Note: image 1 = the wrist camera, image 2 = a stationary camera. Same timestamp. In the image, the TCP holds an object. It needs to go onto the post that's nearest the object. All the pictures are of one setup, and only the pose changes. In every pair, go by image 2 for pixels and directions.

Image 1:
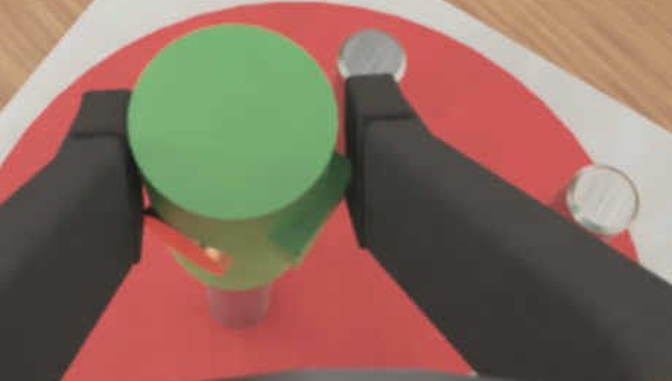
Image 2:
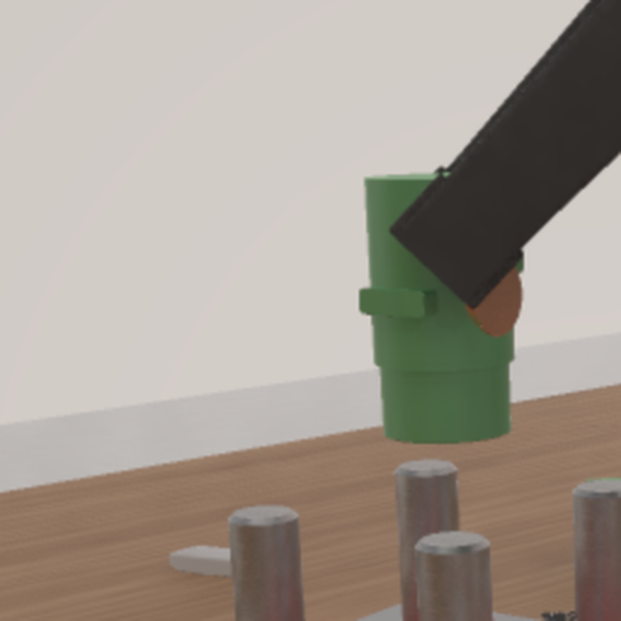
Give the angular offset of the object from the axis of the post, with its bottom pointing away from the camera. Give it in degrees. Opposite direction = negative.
0

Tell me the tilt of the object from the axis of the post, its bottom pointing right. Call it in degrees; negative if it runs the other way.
0

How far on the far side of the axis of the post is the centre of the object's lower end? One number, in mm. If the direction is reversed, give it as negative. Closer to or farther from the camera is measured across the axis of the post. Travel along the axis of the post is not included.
0.0

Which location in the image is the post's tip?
[452, 539]

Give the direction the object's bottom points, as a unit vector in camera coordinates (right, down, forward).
[0.02, 0.97, 0.24]

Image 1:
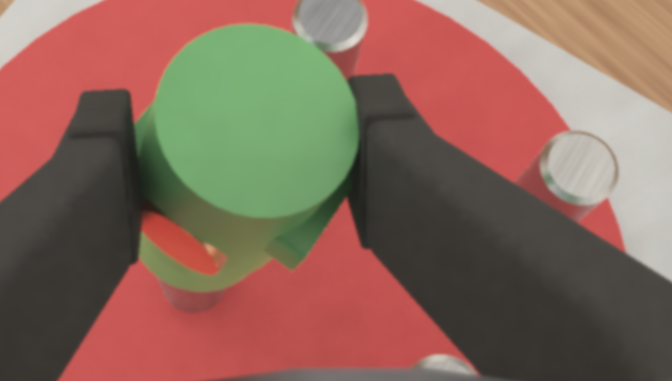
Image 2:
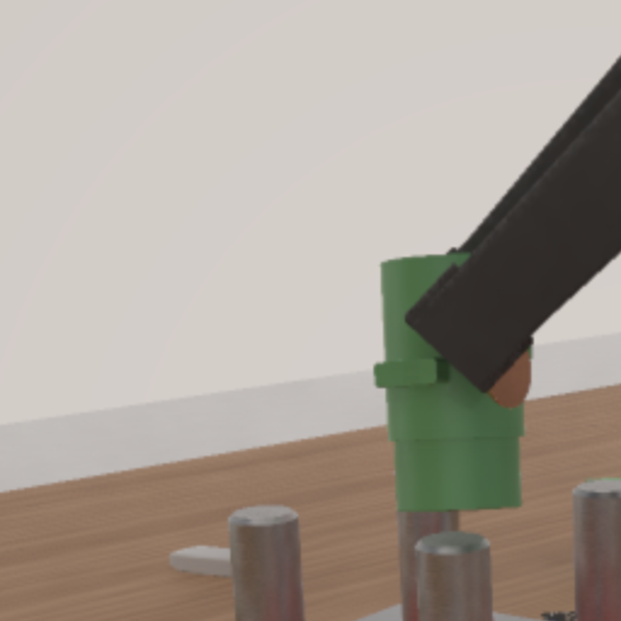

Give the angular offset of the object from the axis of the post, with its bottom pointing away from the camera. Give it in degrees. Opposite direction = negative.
-12

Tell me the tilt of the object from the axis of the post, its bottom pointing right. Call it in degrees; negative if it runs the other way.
0

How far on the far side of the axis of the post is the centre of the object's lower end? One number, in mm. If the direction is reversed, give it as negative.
4.3

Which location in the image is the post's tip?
[452, 539]

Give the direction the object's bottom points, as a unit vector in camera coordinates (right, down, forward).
[0.04, 1.00, 0.05]

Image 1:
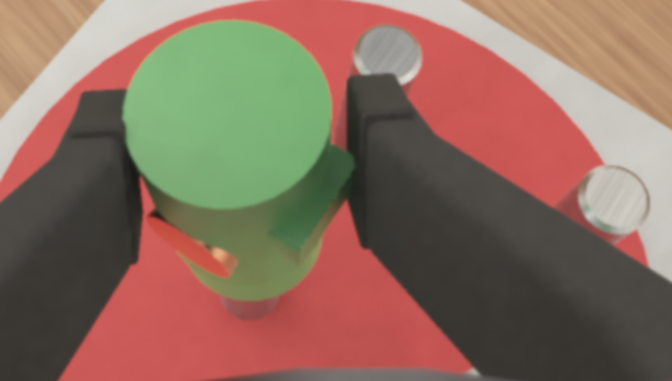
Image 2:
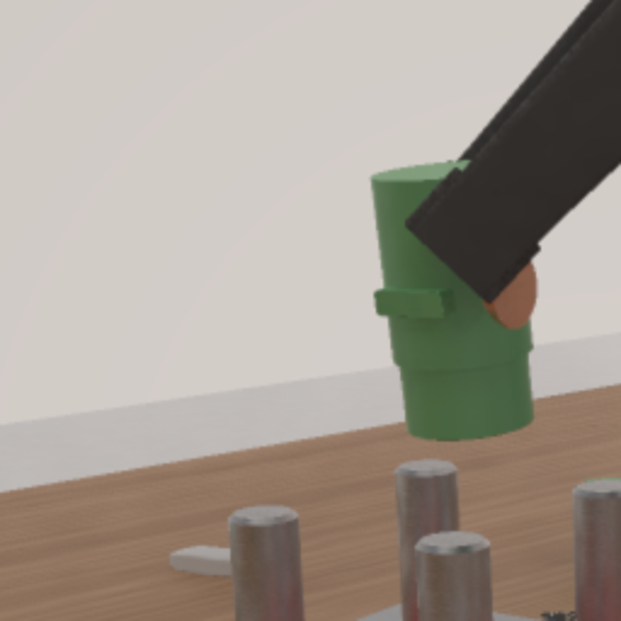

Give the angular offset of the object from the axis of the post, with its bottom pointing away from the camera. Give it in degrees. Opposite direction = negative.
4

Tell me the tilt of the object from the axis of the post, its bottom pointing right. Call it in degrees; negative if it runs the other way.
4

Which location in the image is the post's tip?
[452, 539]

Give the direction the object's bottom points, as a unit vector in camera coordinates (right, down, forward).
[0.09, 0.95, 0.31]

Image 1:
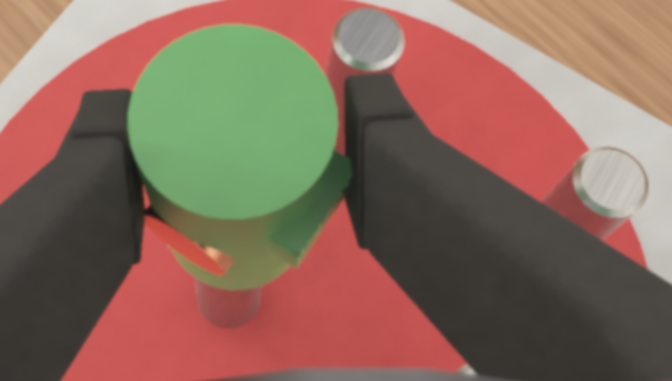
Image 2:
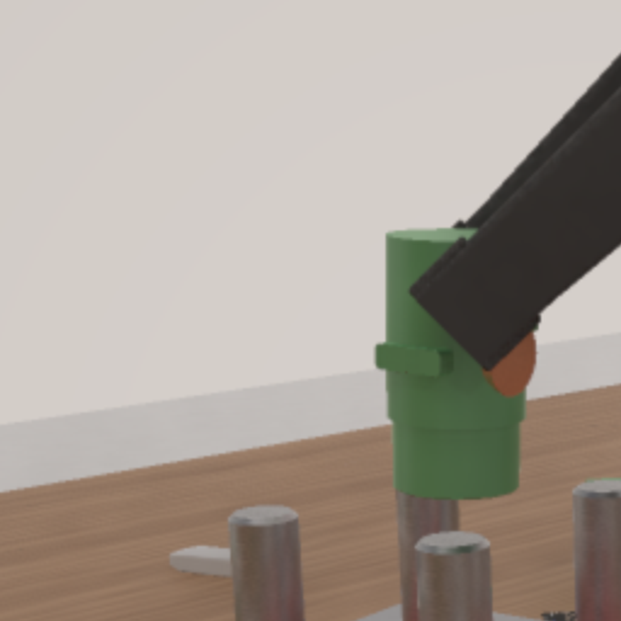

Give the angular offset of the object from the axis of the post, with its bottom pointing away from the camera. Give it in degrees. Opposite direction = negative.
1

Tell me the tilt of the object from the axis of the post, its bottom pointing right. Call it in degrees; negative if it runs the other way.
-3

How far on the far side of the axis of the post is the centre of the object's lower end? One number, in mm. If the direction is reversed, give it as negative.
1.7

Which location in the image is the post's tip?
[452, 539]

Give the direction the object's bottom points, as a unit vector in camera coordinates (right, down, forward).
[-0.02, 0.97, 0.26]

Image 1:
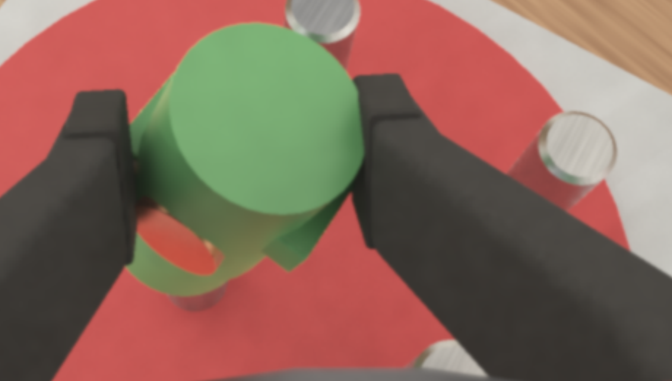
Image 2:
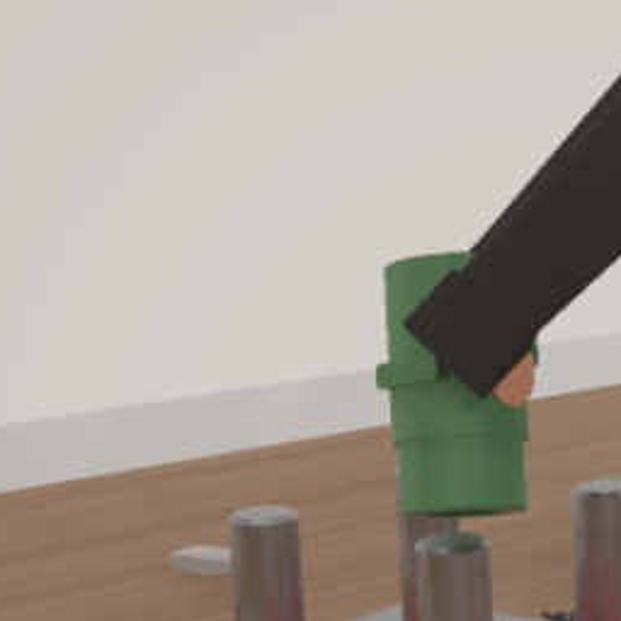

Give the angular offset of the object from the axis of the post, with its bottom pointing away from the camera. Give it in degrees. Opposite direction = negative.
-18

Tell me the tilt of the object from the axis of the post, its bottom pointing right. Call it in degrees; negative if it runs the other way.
1

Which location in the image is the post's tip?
[452, 539]

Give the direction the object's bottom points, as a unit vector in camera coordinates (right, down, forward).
[0.06, 1.00, -0.06]
